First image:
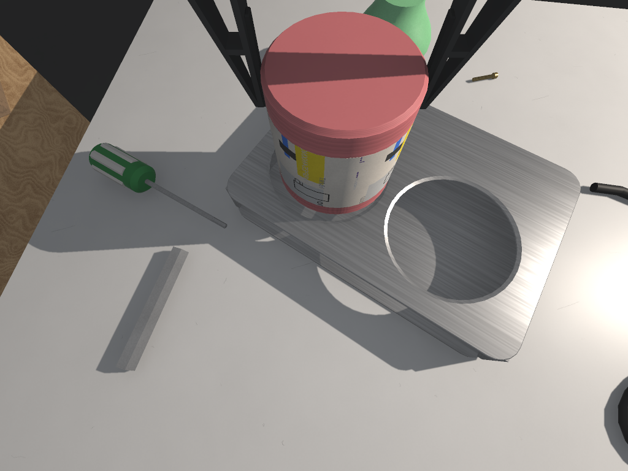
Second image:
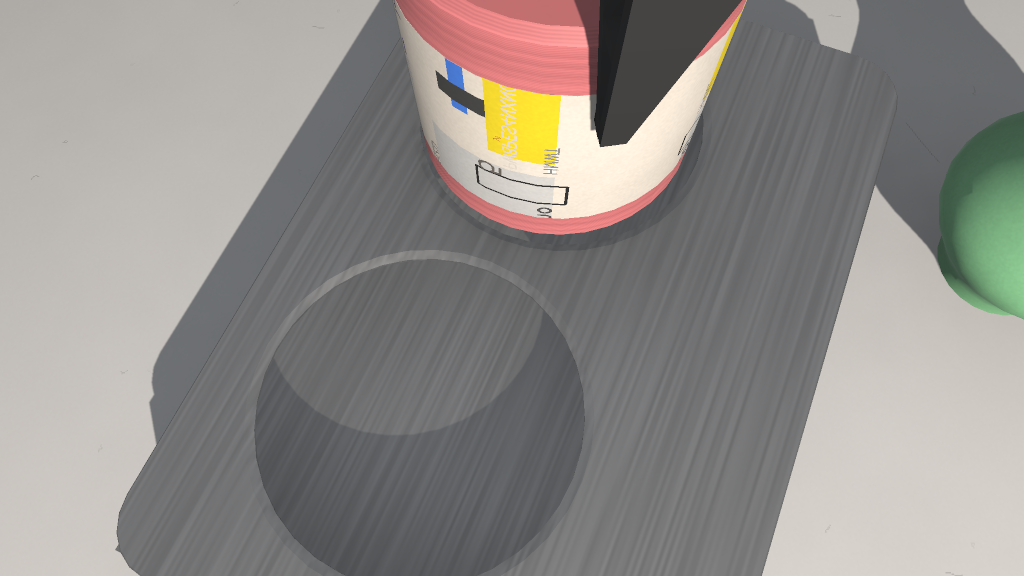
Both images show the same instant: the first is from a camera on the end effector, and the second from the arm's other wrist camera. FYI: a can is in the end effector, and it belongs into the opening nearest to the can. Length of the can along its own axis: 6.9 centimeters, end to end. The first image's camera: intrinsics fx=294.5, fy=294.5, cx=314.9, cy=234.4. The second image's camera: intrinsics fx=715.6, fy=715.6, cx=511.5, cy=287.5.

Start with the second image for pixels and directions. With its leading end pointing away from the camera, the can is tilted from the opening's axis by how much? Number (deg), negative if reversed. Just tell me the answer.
0
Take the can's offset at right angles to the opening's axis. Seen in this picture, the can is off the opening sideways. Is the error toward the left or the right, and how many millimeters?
Toward the left, 1.4 mm
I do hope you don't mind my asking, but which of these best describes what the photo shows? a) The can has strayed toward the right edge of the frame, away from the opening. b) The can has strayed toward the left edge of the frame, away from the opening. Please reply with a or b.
b
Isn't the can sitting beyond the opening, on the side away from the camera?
No
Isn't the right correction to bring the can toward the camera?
No
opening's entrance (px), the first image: [327, 166]
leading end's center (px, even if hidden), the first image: [334, 166]
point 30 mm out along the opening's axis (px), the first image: [329, 134]
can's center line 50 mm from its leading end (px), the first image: [340, 102]
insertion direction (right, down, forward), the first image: [0.01, 0.34, 0.94]
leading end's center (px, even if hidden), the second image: [555, 117]
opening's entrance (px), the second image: [561, 114]
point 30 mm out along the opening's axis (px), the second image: [567, 33]
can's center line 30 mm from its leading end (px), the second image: [561, 35]
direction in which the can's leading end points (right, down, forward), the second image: [0.01, 0.35, 0.94]
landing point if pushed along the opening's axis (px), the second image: [554, 127]
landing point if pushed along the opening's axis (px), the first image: [333, 169]
